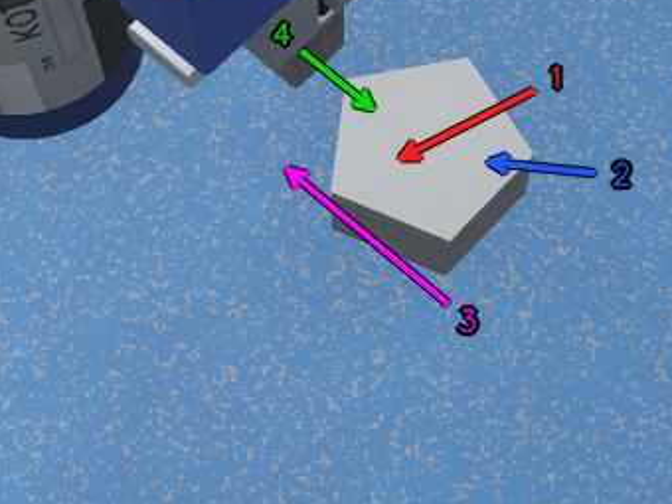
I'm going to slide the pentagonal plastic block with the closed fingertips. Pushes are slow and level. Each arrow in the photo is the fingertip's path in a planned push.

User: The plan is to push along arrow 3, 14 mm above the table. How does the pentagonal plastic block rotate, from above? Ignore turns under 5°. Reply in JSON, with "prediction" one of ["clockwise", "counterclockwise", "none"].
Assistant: {"prediction": "clockwise"}
